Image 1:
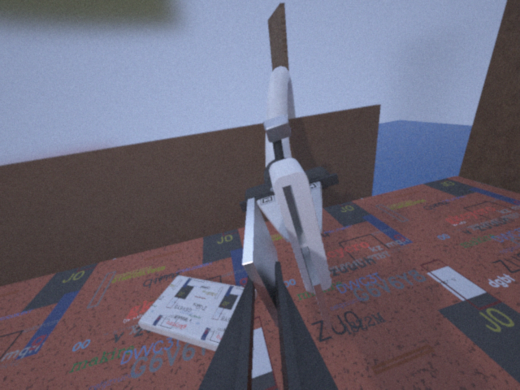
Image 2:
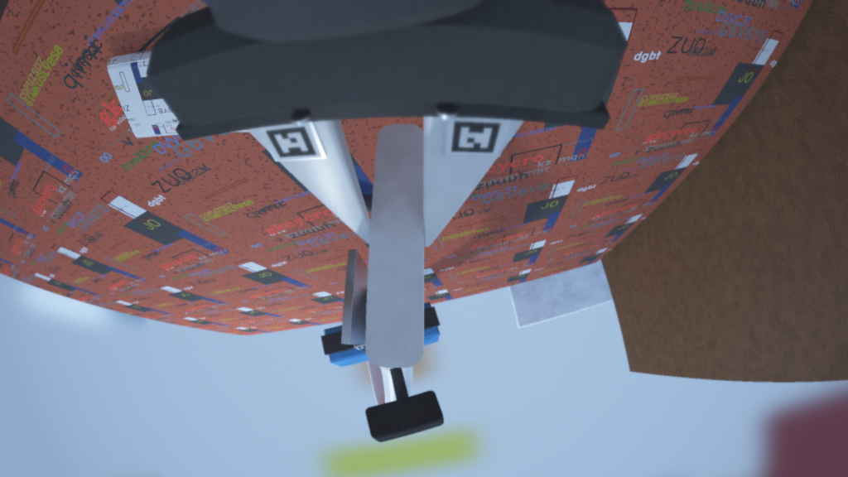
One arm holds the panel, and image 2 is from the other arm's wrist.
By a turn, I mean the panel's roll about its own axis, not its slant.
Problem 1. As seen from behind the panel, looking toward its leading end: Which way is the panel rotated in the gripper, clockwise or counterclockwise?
counterclockwise
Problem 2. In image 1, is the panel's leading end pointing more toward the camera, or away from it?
away
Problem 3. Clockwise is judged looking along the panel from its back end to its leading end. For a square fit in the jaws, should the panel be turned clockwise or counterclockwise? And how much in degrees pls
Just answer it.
clockwise, 18°
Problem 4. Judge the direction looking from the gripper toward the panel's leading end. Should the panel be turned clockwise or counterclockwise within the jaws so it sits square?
clockwise
